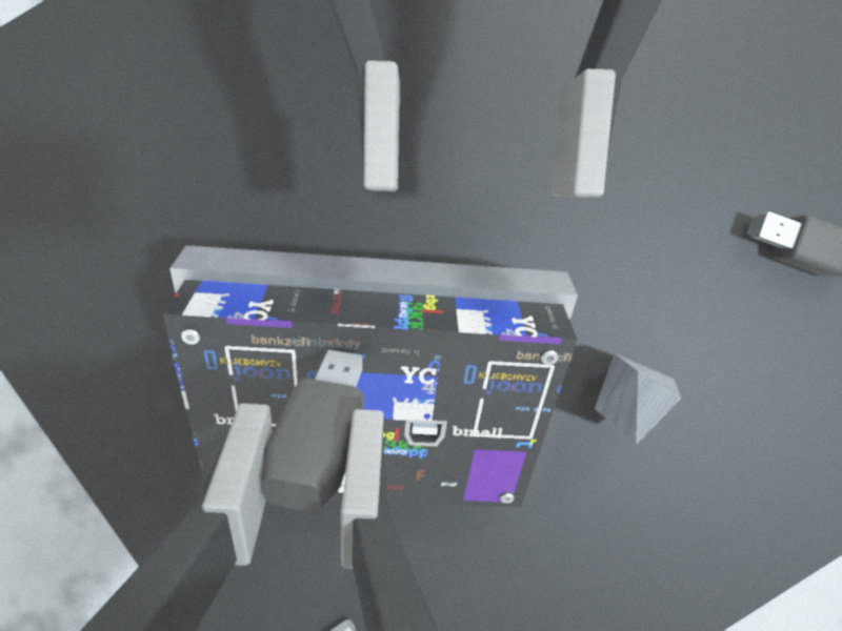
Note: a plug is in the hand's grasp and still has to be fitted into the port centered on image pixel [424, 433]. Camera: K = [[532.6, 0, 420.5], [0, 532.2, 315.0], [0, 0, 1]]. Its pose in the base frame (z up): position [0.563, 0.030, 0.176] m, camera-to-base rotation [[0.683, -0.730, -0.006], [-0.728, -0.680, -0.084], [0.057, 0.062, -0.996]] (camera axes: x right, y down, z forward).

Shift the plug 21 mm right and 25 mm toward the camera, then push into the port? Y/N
No. That move goes the wrong way. Tilt the plug's tail end 9 deg right, pivoting on its leading end. Move the plug 21 mm right and 25 mm away from the camera. Then push it straight in.
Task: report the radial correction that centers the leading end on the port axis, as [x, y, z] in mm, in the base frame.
[-2.9, -29.6, -13.5]
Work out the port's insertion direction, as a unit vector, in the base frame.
[0.42, 0.34, -0.84]
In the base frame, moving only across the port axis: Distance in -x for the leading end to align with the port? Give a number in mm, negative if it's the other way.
3
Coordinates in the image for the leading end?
(345, 364)
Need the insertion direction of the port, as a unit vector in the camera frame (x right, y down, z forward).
[-0.01, -0.59, 0.81]
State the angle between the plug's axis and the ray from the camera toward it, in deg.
43 deg
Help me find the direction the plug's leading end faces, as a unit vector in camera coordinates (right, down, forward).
[0.15, -0.56, 0.81]
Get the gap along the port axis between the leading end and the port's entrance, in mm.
2 mm
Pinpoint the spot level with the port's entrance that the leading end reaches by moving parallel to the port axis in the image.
(346, 358)
